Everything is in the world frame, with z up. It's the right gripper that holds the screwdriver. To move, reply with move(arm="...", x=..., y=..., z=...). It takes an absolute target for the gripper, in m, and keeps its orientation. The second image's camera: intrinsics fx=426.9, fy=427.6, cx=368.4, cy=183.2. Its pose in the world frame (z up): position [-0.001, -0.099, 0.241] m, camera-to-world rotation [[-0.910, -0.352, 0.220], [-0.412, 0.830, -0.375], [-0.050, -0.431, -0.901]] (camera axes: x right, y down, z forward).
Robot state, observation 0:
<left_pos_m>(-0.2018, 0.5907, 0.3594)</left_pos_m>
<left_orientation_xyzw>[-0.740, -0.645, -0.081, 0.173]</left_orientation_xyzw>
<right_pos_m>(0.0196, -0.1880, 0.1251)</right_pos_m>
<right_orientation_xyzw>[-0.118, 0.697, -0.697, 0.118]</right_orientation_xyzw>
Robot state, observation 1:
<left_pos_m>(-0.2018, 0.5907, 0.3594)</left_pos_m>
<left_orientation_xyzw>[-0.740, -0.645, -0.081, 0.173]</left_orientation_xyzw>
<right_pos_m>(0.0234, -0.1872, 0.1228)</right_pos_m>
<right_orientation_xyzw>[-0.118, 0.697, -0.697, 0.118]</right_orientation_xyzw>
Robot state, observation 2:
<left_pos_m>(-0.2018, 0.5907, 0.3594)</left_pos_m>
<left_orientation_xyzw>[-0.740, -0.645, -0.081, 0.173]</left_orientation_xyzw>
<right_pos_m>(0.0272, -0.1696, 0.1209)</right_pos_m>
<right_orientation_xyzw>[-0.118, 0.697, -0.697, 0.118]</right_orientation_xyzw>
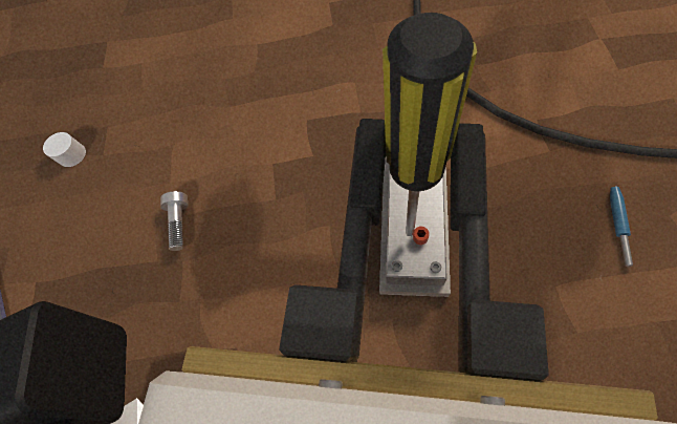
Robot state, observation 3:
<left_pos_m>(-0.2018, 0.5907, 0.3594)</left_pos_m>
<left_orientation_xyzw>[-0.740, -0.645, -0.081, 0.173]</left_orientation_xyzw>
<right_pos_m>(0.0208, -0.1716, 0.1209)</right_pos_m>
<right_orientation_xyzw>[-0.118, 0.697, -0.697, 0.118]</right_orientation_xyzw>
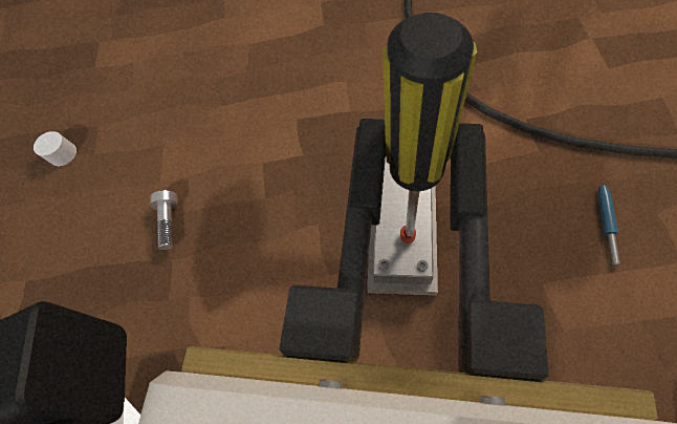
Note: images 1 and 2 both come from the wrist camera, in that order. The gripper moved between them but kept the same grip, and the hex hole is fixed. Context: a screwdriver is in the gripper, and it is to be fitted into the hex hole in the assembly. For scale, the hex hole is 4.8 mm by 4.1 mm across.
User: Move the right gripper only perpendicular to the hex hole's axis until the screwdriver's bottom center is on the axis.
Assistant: move(arm="right", x=0.0218, y=-0.1722, z=0.1209)
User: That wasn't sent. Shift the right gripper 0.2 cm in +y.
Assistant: move(arm="right", x=0.0208, y=-0.1696, z=0.1209)
